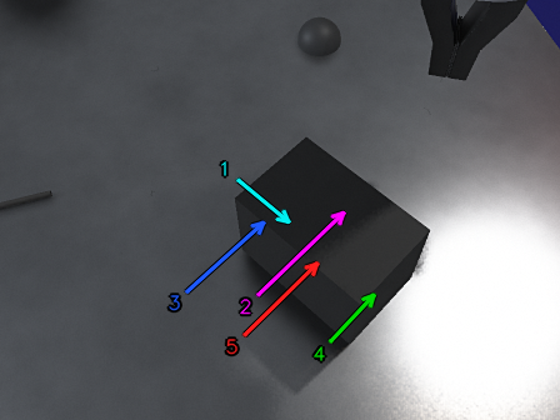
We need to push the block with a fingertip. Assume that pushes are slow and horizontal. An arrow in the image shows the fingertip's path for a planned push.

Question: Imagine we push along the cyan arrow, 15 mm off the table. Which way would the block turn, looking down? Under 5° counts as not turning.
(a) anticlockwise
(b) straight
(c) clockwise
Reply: b
